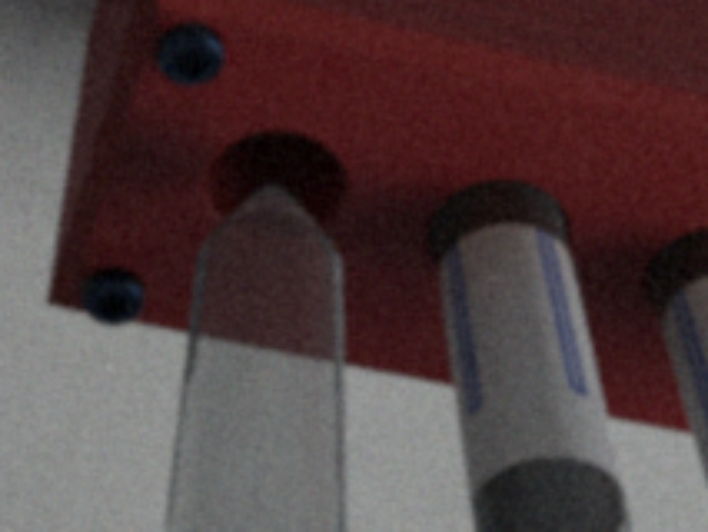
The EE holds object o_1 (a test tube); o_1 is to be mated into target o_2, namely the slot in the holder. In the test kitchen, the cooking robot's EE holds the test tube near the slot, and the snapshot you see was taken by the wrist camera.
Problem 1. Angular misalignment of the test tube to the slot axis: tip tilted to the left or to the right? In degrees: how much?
2° right
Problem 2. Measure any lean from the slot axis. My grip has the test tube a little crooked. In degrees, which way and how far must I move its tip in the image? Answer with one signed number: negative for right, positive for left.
2°
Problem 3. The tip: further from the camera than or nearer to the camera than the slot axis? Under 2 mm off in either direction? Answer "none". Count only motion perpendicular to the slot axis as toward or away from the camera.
Nearer
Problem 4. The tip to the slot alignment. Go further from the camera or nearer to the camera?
Further
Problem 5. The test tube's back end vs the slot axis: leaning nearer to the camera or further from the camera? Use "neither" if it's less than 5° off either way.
Nearer
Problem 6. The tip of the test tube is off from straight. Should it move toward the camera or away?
toward
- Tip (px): [272, 200]
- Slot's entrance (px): [275, 188]
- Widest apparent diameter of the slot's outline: 137 px
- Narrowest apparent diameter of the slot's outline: 106 px
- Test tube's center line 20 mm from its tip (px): [265, 358]
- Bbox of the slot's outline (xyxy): [207, 134, 344, 240]
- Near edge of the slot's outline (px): [275, 134]
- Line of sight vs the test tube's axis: 32°
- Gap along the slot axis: 5.0 mm
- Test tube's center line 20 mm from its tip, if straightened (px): [274, 407]
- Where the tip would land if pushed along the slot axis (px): [272, 157]
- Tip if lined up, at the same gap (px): [276, 232]
